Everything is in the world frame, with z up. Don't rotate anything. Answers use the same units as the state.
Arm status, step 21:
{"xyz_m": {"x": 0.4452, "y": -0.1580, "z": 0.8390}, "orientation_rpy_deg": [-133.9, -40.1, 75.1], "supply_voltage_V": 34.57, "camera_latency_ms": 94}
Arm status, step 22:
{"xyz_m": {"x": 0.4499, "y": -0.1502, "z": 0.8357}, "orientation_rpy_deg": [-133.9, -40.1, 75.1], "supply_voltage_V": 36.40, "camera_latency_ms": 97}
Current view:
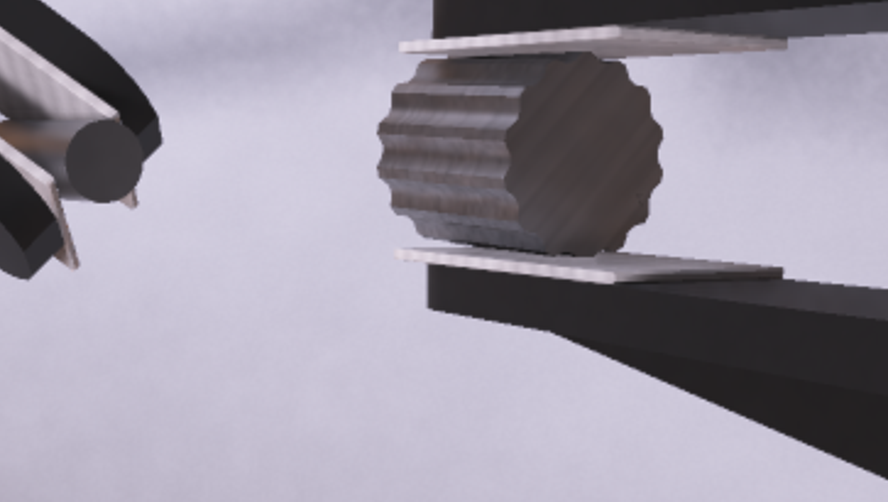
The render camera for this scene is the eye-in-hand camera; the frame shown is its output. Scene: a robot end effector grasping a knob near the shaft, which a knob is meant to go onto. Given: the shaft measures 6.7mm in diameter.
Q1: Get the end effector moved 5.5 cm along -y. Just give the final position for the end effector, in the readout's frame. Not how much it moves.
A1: {"x": 0.4499, "y": -0.2052, "z": 0.8357}
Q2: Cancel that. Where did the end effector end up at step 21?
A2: {"x": 0.4452, "y": -0.1580, "z": 0.8390}
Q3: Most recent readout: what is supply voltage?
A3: 36.40 V
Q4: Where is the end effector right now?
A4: {"x": 0.4499, "y": -0.1502, "z": 0.8357}
